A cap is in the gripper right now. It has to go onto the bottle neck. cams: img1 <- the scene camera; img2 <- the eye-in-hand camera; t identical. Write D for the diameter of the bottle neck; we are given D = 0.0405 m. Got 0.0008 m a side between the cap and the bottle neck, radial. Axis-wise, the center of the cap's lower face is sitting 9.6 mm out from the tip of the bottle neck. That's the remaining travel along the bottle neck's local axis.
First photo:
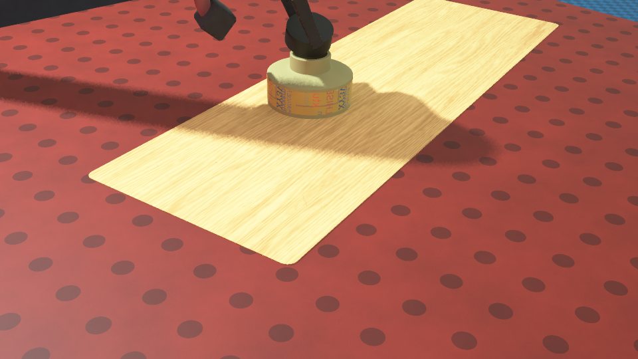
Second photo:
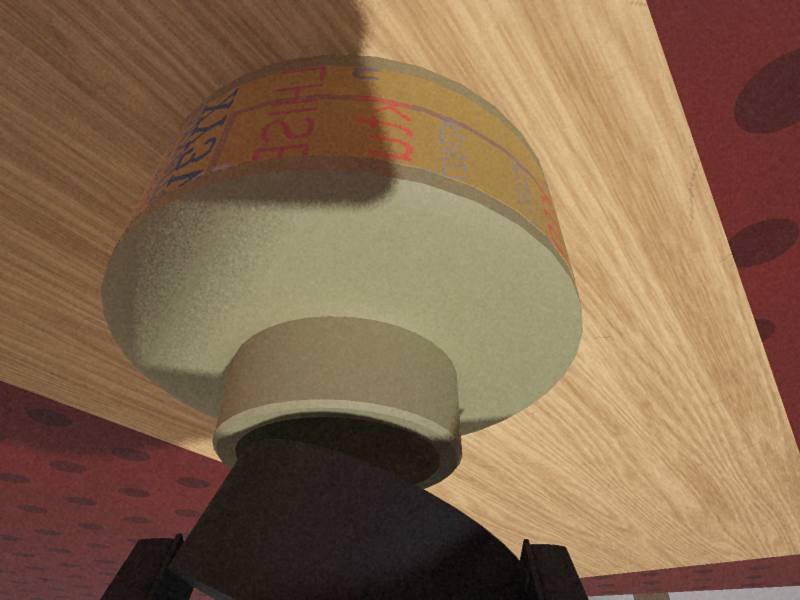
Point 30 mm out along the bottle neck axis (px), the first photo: (311, 23)
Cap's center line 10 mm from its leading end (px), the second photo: (348, 593)

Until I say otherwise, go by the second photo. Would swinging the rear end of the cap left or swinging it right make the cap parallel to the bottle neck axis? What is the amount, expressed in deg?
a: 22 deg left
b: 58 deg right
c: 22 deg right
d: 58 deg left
c
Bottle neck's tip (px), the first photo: (310, 52)
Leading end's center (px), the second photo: (378, 523)
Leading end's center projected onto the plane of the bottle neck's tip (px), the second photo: (380, 460)
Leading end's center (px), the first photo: (307, 41)
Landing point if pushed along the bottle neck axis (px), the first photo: (307, 50)
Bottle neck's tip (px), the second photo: (339, 461)

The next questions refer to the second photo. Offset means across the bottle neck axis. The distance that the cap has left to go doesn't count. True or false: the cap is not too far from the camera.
True

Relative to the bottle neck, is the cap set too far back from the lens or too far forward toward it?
Too far forward toward the lens, 1 mm.

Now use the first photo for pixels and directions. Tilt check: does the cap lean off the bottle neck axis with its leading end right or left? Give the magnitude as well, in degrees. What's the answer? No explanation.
Left, 6 deg

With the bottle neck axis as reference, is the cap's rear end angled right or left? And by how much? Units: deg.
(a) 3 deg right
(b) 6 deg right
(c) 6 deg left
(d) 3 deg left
b
